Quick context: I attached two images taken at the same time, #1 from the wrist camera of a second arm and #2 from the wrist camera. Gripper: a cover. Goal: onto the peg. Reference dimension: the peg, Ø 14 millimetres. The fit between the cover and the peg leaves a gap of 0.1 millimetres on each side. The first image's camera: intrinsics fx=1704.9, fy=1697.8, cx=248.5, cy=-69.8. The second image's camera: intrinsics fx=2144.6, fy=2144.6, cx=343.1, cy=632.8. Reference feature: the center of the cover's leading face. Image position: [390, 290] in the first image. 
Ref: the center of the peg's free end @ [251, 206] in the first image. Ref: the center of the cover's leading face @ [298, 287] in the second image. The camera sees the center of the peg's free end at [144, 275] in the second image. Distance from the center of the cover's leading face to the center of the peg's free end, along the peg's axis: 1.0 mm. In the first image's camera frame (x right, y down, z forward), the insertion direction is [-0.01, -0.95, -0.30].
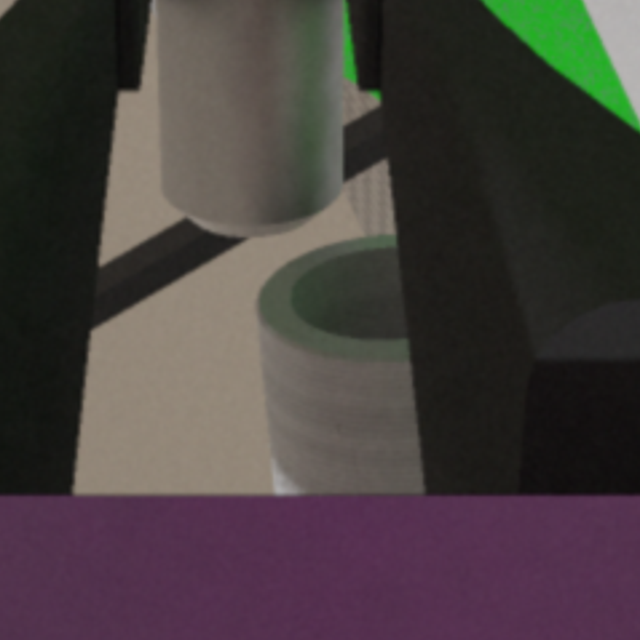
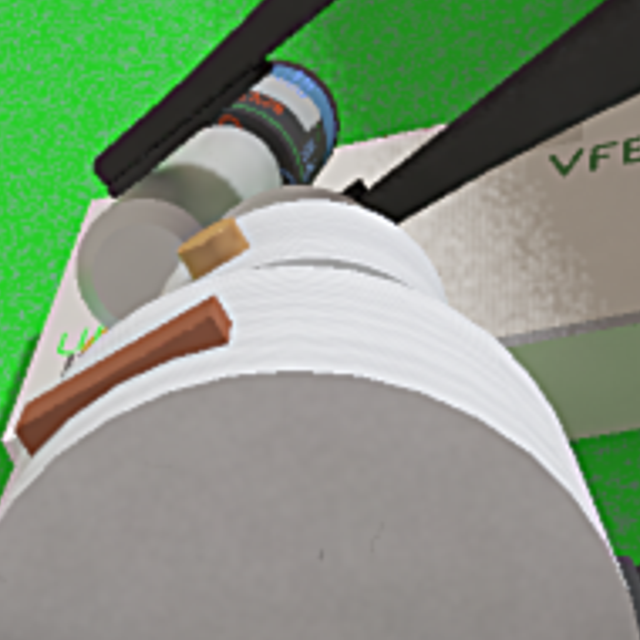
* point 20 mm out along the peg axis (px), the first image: [254, 429]
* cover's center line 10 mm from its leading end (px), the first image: [400, 415]
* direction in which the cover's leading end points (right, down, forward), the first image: [-0.09, -0.96, -0.25]
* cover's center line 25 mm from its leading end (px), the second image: [298, 353]
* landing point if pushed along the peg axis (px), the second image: [299, 285]
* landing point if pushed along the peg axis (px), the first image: [390, 278]
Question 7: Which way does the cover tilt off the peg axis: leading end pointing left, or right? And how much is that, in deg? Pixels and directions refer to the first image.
4.9° left
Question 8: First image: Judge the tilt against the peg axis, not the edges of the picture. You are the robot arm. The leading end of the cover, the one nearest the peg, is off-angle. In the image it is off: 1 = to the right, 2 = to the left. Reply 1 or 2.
2
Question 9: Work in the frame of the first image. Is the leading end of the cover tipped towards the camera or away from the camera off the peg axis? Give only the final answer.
away
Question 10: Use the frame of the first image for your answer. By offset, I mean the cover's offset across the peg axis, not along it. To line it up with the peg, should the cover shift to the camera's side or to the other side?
the other side
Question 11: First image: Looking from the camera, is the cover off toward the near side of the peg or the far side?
Near side
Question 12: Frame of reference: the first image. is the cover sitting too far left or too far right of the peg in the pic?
too far right
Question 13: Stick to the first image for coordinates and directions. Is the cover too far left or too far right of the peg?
right
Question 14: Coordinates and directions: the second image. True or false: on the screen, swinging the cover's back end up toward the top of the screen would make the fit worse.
False
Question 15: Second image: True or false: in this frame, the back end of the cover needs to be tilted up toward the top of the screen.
True
